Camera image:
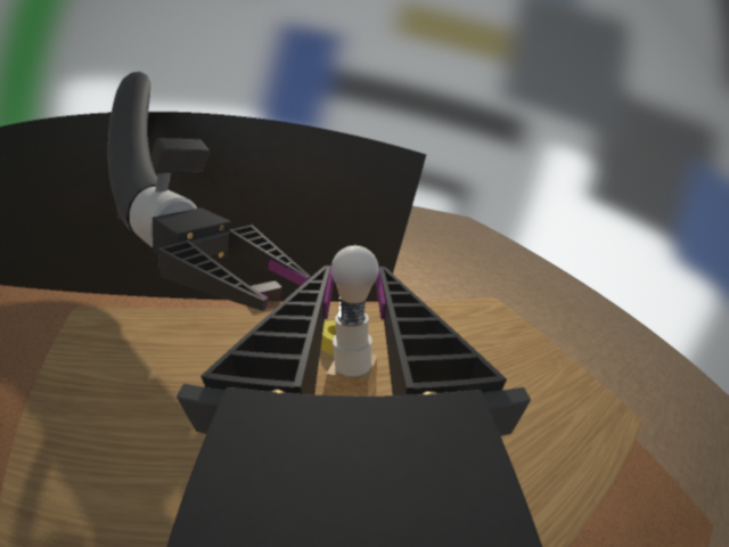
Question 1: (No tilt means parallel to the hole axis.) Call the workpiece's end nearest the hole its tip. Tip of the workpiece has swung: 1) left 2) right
1
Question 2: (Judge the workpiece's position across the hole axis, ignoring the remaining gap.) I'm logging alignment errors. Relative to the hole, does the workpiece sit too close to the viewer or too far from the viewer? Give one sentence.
It sits too close to the viewer.
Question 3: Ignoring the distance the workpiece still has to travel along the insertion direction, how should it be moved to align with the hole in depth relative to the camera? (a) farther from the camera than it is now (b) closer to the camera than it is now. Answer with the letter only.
a
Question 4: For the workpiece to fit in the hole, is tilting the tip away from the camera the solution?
No
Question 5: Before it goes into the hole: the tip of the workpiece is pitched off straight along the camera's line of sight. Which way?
Away from the lens
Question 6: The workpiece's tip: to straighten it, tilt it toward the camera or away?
Toward, by 3.5°.
